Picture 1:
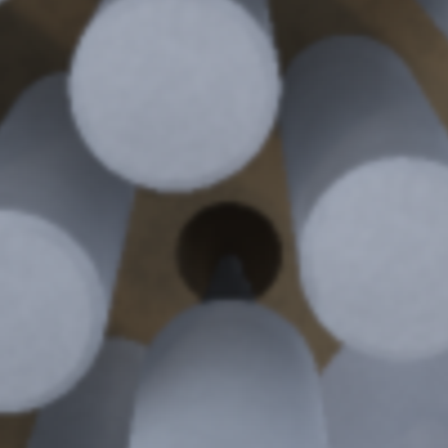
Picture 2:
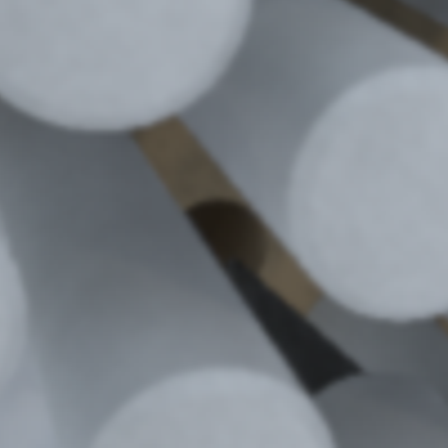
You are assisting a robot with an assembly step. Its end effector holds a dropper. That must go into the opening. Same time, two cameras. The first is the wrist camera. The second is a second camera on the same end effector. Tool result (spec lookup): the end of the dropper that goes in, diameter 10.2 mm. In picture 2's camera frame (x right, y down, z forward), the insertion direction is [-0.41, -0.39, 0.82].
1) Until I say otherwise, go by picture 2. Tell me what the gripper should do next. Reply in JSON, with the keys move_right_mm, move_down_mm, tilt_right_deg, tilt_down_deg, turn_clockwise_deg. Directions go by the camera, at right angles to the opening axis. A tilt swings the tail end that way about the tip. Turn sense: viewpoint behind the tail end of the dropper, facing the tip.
{"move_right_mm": -0.4, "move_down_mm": 0.0, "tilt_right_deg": 0, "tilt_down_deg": 0, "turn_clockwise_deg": 0}
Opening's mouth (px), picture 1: (229, 254)
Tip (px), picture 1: (228, 263)
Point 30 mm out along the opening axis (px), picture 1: (229, 323)
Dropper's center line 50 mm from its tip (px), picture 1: (228, 397)
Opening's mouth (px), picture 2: (217, 248)
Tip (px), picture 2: (234, 266)
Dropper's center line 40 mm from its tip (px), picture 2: (343, 422)
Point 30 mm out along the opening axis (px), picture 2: (287, 349)
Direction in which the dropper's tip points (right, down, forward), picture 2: [-0.42, -0.39, 0.82]
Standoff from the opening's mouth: 6.4 mm
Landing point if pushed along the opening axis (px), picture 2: (220, 247)
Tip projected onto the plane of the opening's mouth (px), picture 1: (228, 250)
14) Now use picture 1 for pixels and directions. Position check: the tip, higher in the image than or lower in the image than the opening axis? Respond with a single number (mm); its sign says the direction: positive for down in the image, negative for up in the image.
-0.4
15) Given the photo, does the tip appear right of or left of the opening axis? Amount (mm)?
0.0 mm
